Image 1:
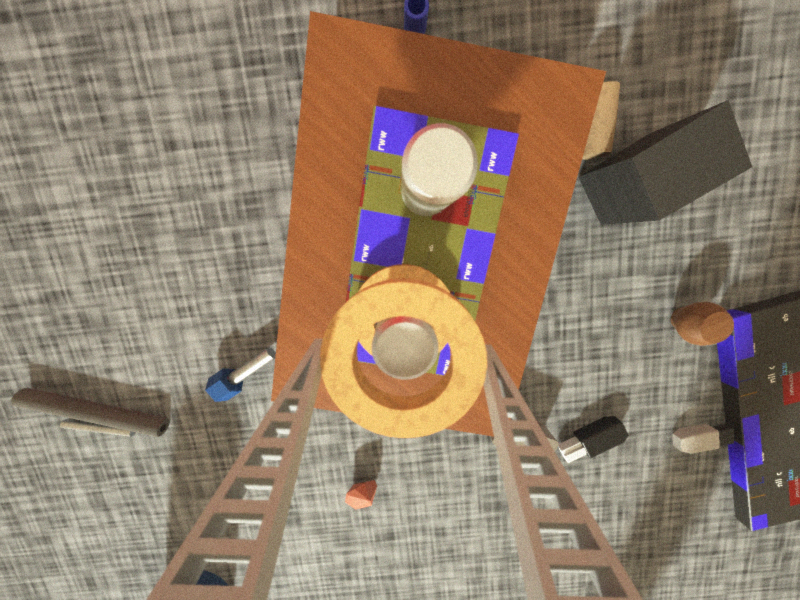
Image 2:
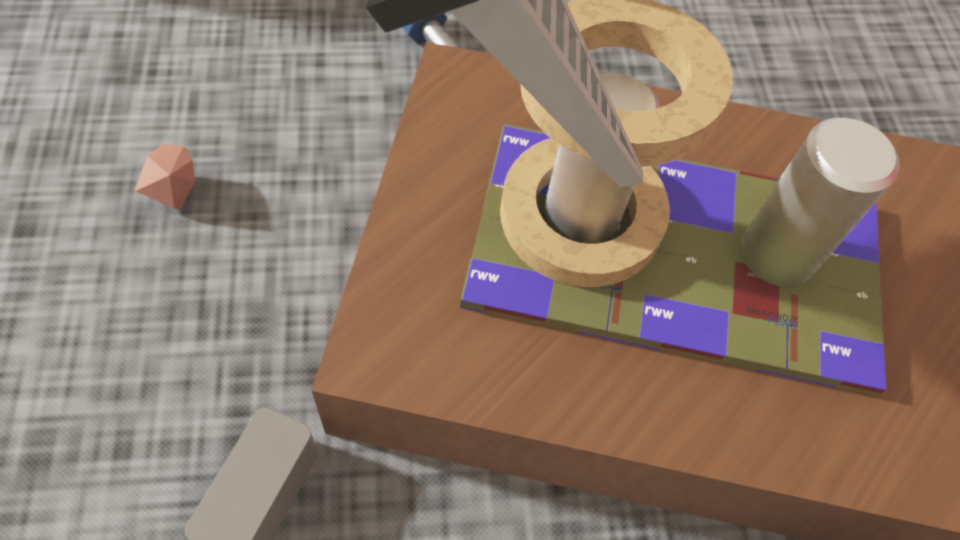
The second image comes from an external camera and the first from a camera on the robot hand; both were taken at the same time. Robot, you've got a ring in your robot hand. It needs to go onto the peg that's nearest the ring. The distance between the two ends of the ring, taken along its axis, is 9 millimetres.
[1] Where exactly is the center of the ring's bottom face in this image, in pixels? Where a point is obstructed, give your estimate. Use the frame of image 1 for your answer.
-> x=403, y=354
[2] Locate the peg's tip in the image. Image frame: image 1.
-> x=405, y=350
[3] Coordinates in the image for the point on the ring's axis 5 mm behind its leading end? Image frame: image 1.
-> x=402, y=359
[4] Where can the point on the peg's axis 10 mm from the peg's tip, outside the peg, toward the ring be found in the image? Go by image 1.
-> x=405, y=361
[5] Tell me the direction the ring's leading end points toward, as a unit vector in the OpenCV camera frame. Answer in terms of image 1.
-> [0.05, -0.22, 0.97]
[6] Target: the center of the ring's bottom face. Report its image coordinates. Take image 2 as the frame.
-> x=621, y=89
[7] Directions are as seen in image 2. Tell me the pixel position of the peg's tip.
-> x=617, y=101
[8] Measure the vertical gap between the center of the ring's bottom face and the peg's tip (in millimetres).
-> 4.1
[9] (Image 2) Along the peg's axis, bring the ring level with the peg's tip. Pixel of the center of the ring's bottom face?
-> x=617, y=100
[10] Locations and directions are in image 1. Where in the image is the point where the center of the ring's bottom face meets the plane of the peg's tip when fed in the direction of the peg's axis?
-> x=403, y=349
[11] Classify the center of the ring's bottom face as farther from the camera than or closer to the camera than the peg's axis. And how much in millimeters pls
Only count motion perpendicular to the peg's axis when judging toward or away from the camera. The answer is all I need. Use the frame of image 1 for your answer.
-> 0.2 mm closer
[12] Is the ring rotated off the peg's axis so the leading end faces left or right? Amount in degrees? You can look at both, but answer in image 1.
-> 3.1 degrees right
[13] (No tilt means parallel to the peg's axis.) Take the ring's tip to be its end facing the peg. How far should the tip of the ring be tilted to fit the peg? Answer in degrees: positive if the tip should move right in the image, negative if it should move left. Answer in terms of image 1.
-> -3.1°
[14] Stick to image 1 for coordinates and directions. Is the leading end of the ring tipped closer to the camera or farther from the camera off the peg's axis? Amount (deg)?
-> 1.1 degrees closer
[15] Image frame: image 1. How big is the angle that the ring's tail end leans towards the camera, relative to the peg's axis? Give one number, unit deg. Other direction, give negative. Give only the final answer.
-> -1.1
